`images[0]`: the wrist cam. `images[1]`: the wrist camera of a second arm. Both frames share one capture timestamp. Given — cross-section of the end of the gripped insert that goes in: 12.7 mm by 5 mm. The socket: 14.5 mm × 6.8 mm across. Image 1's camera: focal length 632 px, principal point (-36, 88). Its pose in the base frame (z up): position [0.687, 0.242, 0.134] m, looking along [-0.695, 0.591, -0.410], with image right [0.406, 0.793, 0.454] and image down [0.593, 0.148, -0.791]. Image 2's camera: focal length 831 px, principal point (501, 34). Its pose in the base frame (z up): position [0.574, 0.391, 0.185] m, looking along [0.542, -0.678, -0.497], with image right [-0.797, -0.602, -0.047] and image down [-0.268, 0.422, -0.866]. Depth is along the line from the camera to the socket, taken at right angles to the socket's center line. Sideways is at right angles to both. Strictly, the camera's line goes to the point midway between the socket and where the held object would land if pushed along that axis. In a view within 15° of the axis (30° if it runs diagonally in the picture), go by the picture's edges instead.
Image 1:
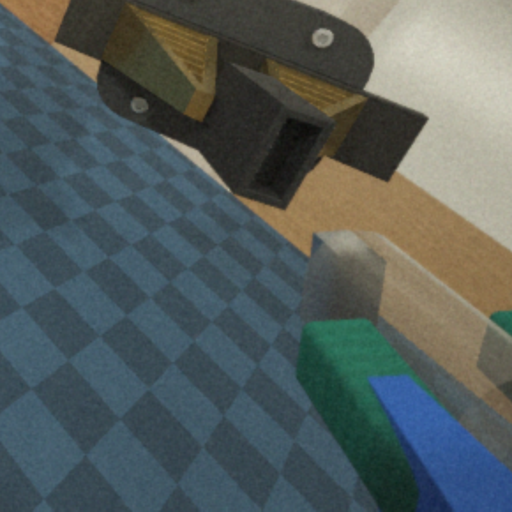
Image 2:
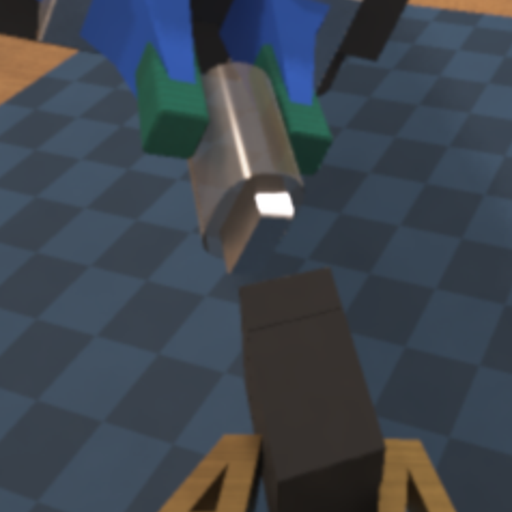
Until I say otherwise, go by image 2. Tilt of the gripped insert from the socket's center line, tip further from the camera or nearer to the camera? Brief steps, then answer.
Tip at (260, 246)
30 mm back along its center line: (228, 112)
If it were straight, that would be at (230, 119)
The difference has a component of 7.1 px nearer to the camera
At about 4.5 px/mm, that's 7.1 / 4.5 = 1.6 mm
Its tail end leans asin(1.6 / 30) = 3° that way, so its tip points further from the camera
=> Further
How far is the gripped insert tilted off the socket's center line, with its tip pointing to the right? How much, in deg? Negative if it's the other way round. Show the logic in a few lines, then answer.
Tip at (260, 246)
30 mm back along its center line: (228, 112)
If it were straight, that would be at (230, 119)
The difference has a component of 1.3 px to the left
At about 6.13 px/mm, that's 1.3 / 6.13 = 0.2 mm
Its tail end leans asin(0.2 / 30) = 0° that way
=> 0
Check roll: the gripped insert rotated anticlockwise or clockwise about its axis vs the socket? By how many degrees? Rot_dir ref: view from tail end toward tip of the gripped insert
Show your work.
Across its tip, its midline runs from (245, 245) to (276, 247)
Matched to the socket, that would run from (244, 249) to (277, 242)
So it's rolled about 23° anticlockwise
=> Anticlockwise, 23°
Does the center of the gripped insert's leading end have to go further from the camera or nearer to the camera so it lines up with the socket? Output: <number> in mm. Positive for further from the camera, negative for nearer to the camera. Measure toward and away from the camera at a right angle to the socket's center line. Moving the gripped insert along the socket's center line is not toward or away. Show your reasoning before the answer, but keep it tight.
Image 2: tip at (260, 246), socket at (285, 324)
Image 1: tip at (324, 267), socket at (285, 160)
Let g be the gap along the axis, d the offset away from image 2's camera, and s the offset to the right in image 2
s ≈ -0.7 mm
In image 2 it looks 11.6 mm out along the axis: 0.8 g - 0.6 d = 11.6
In image 1 it looks 7.3 mm across the axis (down is positive): 0.97 d + 0.26 s = 7.3
Solving: g = 20.3 mm, d = 7.7 mm
=> -7.7
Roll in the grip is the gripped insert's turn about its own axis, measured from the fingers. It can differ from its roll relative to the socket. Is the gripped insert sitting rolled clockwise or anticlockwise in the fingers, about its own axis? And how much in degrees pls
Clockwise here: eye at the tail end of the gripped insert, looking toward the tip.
0°
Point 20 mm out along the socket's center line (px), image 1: (352, 222)
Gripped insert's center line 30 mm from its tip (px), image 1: (496, 436)
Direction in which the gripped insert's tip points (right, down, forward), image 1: [-0.04, -0.30, 0.95]
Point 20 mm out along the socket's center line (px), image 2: (257, 210)
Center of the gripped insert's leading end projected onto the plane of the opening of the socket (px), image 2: (288, 363)
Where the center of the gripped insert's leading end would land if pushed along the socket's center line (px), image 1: (262, 197)
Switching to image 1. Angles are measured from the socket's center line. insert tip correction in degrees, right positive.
3
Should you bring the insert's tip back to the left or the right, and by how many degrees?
The right, 3°
